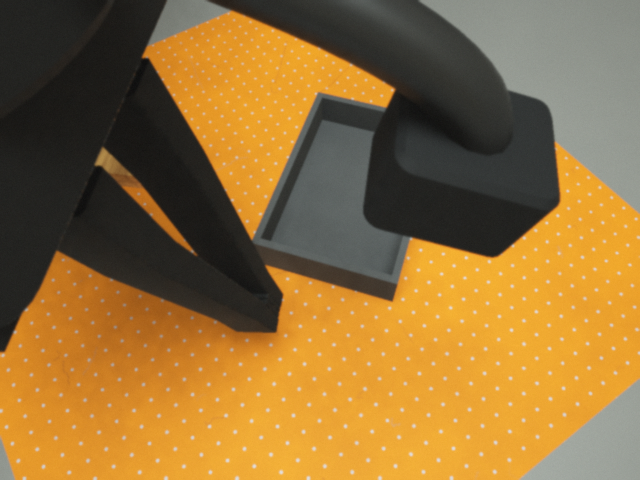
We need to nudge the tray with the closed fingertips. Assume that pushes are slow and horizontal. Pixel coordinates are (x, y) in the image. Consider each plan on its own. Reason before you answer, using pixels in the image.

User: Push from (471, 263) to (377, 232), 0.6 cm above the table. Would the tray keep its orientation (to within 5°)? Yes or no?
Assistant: Center of mass: (352, 192)
Looking along the push, its line passes 2.0 cm left of the center of mass.
Pushing on the left turns it clockwise.
Answer: No

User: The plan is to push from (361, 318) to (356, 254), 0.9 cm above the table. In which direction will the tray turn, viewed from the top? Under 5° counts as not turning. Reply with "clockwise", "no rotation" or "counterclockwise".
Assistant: Center of mass: (352, 192)
Looking along the push, its line passes 0.1 cm left of the center of mass.
That leaves almost no lever to turn it.
Answer: no rotation
